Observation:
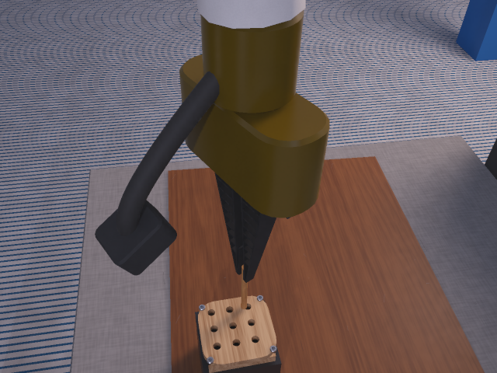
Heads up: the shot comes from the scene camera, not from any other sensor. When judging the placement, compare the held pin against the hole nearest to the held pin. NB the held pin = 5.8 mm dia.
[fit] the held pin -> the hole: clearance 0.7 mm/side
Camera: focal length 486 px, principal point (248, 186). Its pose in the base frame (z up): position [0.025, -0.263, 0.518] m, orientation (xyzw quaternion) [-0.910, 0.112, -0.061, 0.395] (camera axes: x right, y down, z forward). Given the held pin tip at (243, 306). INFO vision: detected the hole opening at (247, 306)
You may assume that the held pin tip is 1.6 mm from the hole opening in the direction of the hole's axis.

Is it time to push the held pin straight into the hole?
Not yet. Move the held pin 3.7 mm to the right and 1.5 mm away from the viewer. Then push it straight in.
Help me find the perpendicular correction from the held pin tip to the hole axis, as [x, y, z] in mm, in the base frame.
[3.9, 0.4, 0.0]
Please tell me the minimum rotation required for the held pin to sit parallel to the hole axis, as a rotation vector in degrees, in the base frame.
[0, 0, 0]
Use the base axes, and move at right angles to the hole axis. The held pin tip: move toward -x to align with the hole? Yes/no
no
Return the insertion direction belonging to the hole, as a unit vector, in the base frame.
[0.00, 0.00, -1.00]
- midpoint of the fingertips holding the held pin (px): (244, 275)
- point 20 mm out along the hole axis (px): (248, 294)
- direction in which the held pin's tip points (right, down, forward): [-0.02, 0.73, 0.68]
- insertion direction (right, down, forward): [-0.02, 0.73, 0.68]
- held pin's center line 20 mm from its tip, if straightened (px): (244, 294)
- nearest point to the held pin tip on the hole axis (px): (247, 305)
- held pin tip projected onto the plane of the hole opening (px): (243, 307)
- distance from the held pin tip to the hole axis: 3.9 mm
